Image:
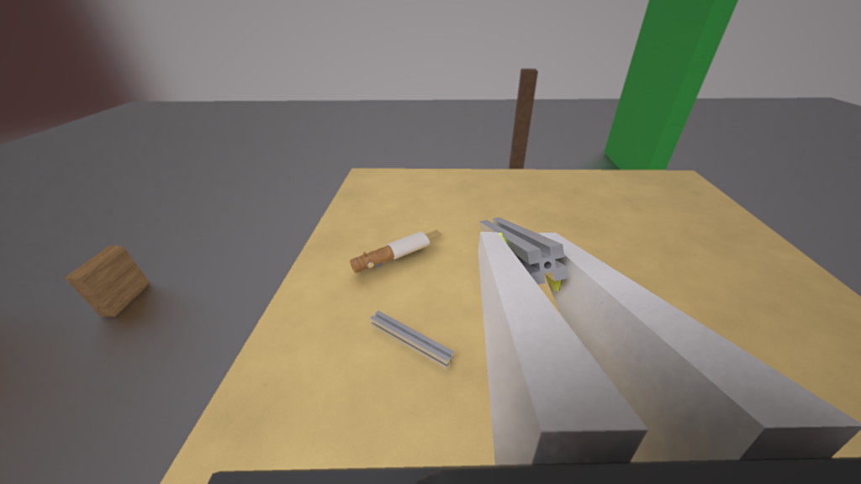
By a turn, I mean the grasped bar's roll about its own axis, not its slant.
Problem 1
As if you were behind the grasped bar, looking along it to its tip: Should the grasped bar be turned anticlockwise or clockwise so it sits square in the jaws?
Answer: Clockwise
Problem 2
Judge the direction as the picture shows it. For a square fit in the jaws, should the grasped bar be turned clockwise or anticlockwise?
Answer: Clockwise
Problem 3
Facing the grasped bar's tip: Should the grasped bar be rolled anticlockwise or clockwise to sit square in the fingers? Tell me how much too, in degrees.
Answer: 12.9 degrees anticlockwise
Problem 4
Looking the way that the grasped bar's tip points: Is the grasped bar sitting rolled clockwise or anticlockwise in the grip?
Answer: Anticlockwise
